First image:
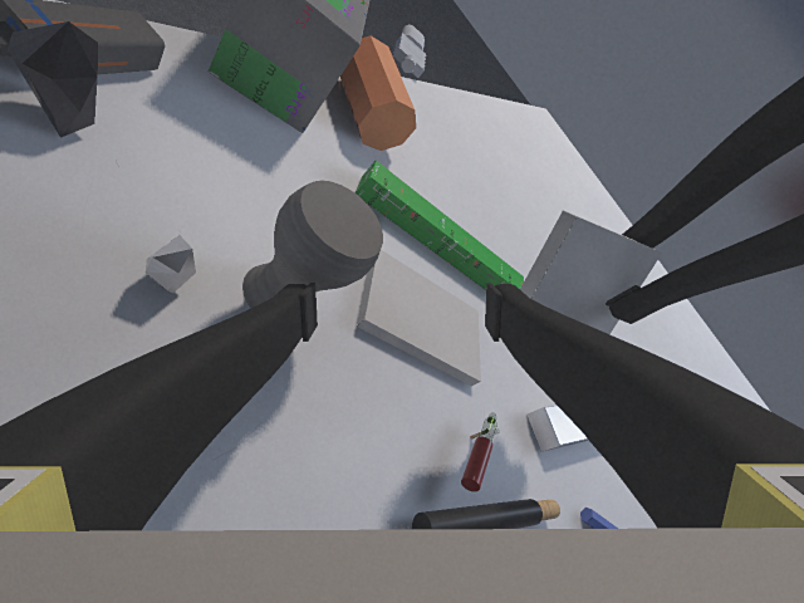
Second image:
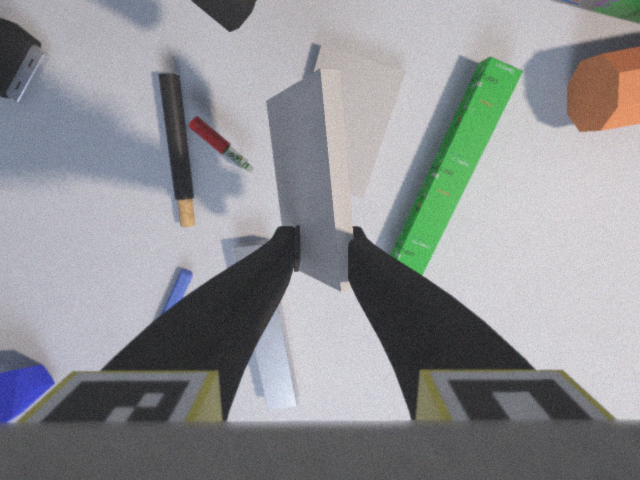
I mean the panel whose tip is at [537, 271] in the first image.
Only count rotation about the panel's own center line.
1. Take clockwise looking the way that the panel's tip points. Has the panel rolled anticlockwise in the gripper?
no

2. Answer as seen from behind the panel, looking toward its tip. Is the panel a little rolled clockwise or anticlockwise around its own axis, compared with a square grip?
clockwise

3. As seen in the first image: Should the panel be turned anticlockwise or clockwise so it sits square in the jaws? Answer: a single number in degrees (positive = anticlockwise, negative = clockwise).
-29
